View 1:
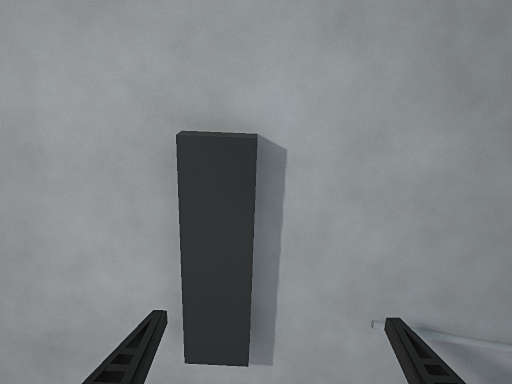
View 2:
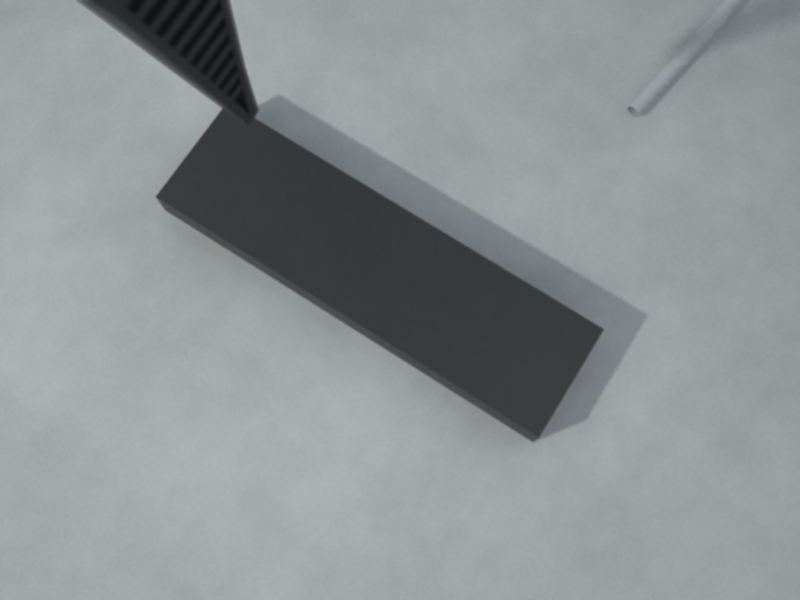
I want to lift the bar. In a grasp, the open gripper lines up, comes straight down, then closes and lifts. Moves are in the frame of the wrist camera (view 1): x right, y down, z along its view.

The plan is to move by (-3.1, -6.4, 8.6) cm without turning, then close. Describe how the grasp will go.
It's held firmly, and lifts cleanly.

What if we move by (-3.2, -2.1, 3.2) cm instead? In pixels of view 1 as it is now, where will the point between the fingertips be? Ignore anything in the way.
(196, 245)

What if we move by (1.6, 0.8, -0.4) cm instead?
(324, 348)
